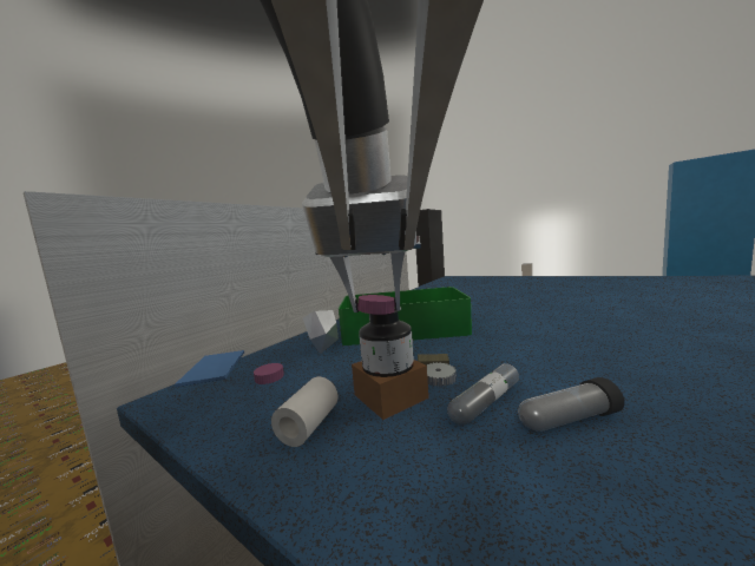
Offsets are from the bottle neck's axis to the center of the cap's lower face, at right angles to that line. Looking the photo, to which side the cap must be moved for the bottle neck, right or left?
Right
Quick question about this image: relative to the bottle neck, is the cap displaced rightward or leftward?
It's displaced leftward.
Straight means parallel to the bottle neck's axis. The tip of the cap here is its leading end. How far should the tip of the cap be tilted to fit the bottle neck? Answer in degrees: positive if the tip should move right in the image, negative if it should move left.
+8°
